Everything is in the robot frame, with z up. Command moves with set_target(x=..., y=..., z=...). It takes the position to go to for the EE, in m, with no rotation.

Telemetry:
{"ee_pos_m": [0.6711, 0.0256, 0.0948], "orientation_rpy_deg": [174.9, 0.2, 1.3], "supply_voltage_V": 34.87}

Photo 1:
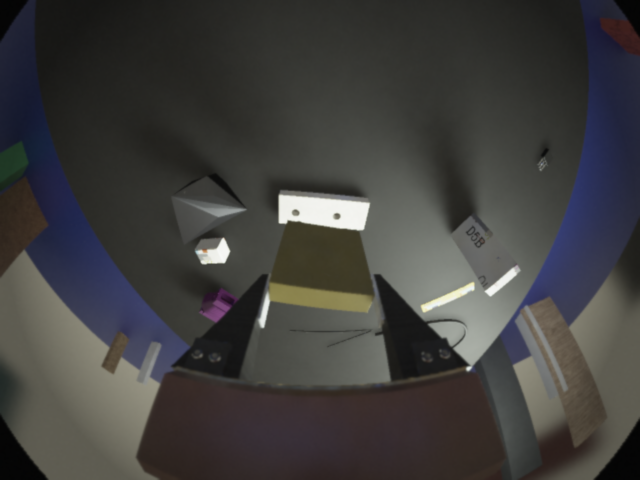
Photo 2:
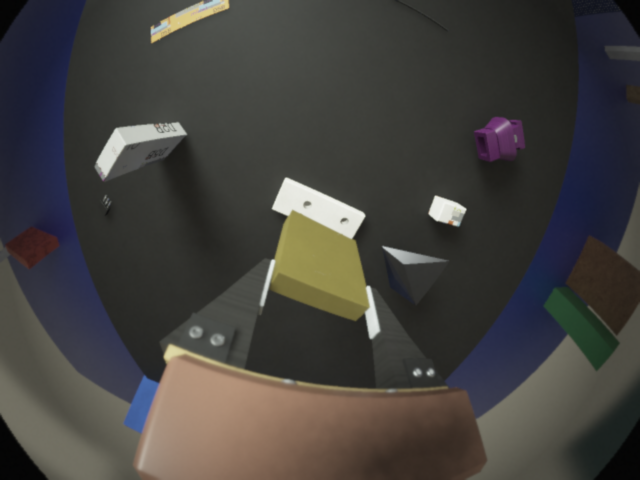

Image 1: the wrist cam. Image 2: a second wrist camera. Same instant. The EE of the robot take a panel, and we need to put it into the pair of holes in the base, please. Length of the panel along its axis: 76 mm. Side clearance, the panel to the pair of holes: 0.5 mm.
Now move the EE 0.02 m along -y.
set_target(x=0.6711, y=0.0056, z=0.0948)

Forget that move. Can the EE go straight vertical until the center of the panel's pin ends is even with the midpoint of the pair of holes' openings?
set_target(x=0.6711, y=0.0256, z=0.0691)
